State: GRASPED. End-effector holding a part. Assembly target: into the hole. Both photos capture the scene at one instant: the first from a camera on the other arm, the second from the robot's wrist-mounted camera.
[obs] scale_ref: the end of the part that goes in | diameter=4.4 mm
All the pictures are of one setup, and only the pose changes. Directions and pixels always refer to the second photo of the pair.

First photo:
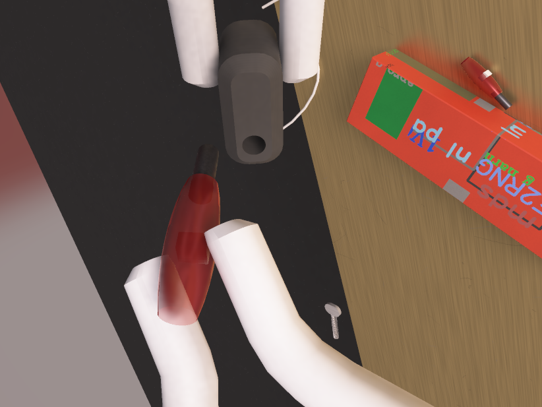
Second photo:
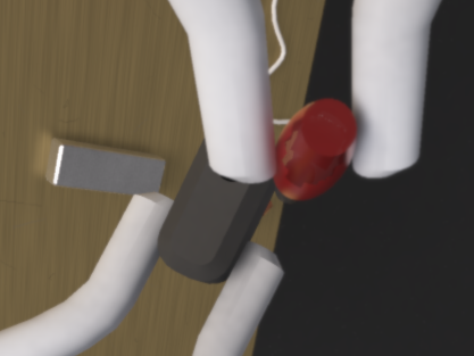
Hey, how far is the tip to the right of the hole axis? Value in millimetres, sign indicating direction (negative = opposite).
8.6
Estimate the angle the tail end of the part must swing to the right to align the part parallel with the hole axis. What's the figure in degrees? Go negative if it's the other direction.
-7

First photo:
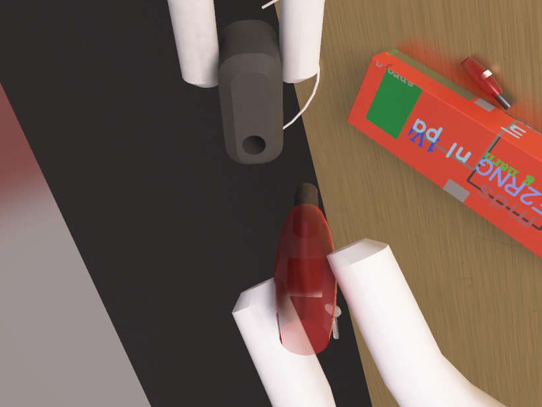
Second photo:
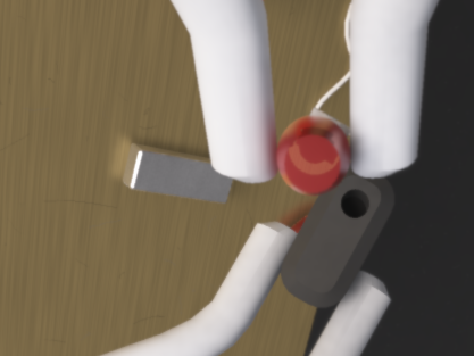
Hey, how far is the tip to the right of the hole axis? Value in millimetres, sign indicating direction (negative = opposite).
-6.4
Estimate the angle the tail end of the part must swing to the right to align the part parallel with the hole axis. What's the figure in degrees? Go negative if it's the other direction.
0

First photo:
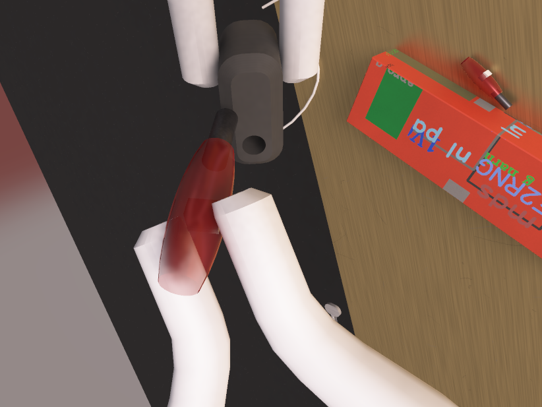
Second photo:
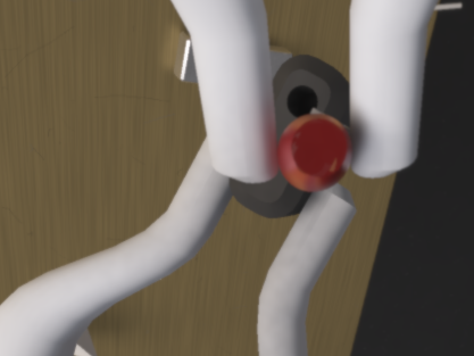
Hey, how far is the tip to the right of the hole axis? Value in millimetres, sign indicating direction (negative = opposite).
0.7
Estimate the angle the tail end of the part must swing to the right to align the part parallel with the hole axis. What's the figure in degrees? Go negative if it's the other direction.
-12

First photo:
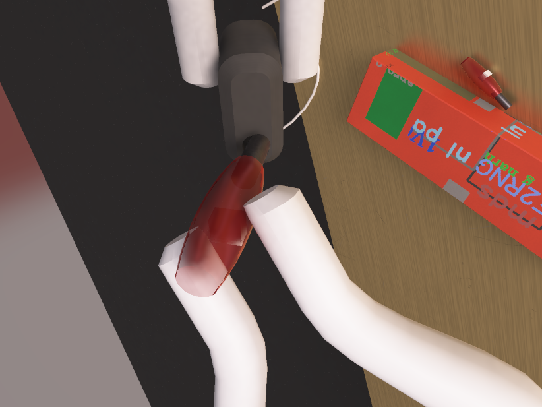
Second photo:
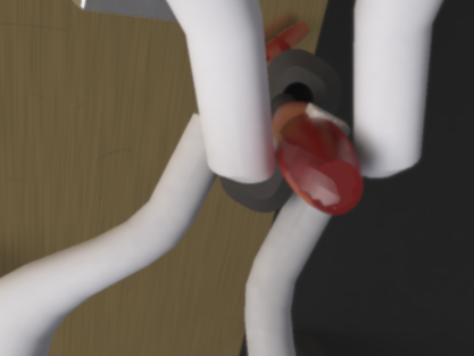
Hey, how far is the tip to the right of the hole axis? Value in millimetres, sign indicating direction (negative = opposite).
-2.1
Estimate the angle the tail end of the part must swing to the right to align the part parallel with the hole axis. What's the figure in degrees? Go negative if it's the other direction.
-11

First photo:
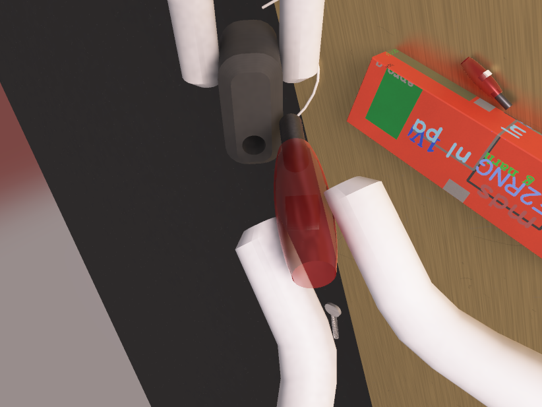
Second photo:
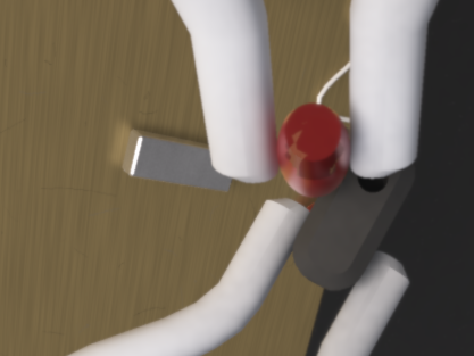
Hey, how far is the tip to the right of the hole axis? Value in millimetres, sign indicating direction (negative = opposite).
-8.9
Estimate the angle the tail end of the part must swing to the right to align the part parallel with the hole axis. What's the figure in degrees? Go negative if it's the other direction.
0

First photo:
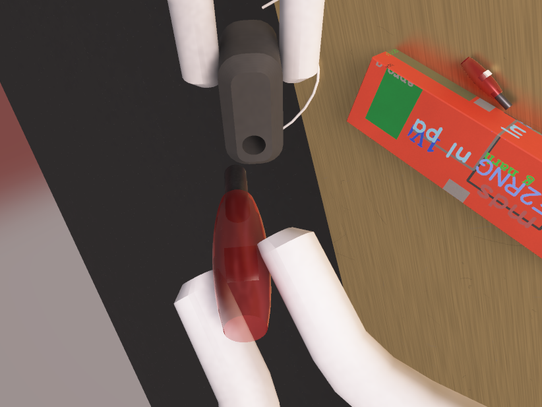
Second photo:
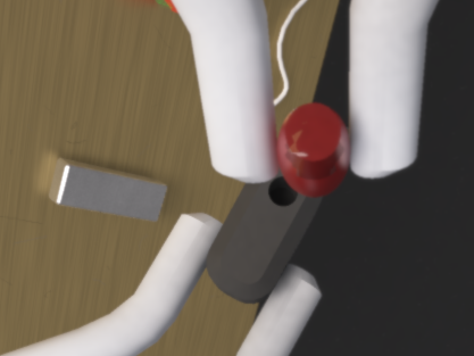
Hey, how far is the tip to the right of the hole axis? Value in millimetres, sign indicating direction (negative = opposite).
4.7
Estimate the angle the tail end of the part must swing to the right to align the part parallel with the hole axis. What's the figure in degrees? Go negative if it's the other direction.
5
